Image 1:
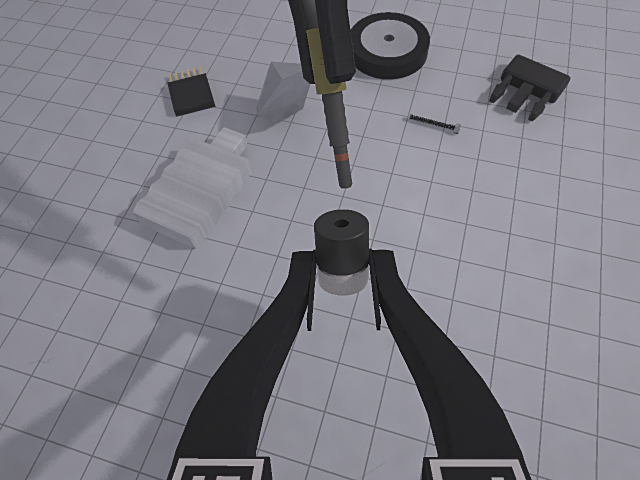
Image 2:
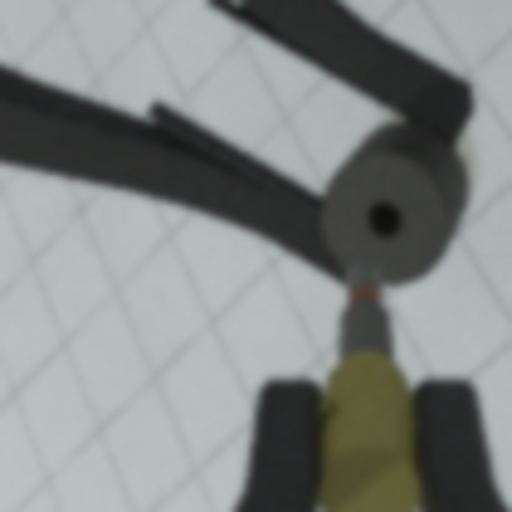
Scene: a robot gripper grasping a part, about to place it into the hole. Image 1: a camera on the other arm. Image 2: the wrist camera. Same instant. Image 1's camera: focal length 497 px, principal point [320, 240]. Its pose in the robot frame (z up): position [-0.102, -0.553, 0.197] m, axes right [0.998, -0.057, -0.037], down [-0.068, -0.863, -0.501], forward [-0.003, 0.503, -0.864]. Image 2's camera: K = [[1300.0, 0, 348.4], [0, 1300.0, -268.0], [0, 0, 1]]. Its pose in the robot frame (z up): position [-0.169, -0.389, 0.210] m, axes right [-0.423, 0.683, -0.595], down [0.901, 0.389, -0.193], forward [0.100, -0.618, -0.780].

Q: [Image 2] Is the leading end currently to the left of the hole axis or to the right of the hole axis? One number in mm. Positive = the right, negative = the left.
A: 0
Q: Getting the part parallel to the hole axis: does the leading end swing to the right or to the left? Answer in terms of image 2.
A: Right
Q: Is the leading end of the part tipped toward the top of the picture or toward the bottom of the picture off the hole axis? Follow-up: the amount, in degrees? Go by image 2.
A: Up, 1°
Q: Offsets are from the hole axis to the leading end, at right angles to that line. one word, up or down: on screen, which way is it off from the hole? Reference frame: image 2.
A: down
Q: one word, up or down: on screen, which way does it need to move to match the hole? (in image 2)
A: up
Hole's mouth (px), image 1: [341, 223]
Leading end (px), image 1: [346, 186]
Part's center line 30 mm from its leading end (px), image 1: [331, 88]
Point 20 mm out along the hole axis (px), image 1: [339, 168]
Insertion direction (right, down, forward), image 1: [0.06, 0.82, 0.58]
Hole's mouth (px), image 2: [384, 219]
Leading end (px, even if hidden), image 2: [363, 274]
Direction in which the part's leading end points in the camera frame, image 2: [0.00, 0.00, 1.00]
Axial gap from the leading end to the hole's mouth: 13 mm
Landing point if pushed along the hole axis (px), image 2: [387, 238]
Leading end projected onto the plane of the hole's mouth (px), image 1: [347, 220]
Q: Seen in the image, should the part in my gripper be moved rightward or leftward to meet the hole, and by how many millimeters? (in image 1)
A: Leftward, 2 mm
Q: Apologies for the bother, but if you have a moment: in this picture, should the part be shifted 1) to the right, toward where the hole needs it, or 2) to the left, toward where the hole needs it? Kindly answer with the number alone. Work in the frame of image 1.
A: 2
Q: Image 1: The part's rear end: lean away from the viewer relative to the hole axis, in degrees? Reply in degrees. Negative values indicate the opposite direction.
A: 13
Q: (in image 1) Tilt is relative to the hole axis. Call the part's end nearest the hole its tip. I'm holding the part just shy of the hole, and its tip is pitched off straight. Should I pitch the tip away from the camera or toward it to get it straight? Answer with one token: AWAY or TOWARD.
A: AWAY
